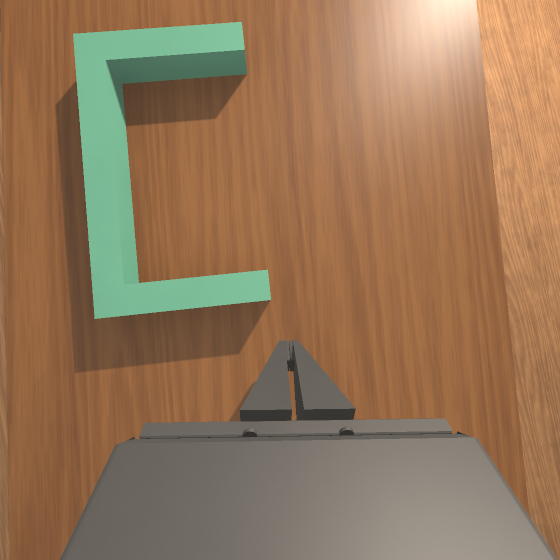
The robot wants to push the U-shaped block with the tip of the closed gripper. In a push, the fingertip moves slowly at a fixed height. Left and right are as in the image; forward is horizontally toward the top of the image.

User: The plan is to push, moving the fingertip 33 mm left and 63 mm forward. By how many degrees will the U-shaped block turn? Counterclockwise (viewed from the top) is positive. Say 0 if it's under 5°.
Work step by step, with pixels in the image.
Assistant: The push goes from (288, 345) to (228, 232).
In the image, it goes mostly up.
The center of mass is at (149, 174).
The push's line passes right of the center of mass.
Pushing up, right of the center of mass, turns it counterclockwise.
Answer: 6
